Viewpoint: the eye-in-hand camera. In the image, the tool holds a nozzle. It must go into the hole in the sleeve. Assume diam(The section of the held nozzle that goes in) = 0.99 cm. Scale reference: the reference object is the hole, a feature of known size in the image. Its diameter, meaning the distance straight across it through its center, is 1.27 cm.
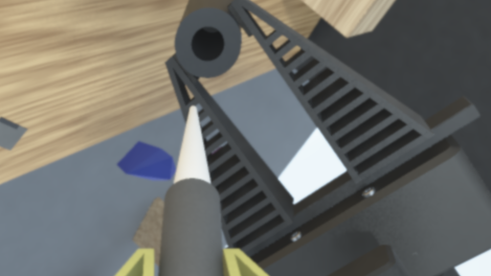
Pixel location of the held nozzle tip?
(193,109)
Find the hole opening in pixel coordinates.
(207,44)
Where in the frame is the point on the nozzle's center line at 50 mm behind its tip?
(191,203)
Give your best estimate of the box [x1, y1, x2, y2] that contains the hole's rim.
[191, 26, 224, 61]
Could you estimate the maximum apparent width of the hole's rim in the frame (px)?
35 px
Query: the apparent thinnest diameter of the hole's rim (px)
33 px
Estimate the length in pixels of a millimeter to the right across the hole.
2.6
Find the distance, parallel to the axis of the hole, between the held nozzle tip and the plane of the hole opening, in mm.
Unclear when looking along the axis: about 58 to 82 mm. A side view would settle it.
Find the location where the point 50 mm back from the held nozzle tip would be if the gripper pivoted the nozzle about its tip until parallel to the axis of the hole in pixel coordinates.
(178,185)
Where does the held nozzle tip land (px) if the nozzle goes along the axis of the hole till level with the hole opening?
(203,54)
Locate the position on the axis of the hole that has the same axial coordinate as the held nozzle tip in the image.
(198,96)
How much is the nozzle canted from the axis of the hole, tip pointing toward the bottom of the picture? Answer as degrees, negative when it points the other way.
-5
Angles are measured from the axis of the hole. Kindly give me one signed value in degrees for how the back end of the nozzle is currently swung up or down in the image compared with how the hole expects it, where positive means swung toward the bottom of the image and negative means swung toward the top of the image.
+5°
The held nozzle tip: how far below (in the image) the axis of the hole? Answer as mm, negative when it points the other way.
3.9
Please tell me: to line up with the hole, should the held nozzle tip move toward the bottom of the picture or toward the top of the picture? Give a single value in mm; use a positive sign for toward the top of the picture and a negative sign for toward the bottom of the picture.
3.9
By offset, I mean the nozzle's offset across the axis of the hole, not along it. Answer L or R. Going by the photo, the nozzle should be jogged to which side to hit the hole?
R
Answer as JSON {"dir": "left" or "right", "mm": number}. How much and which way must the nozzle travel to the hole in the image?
{"dir": "right", "mm": 1.4}
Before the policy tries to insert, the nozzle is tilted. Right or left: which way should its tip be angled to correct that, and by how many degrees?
Right, 4 degrees
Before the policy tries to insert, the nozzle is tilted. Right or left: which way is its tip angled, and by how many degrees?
Left, 4 degrees
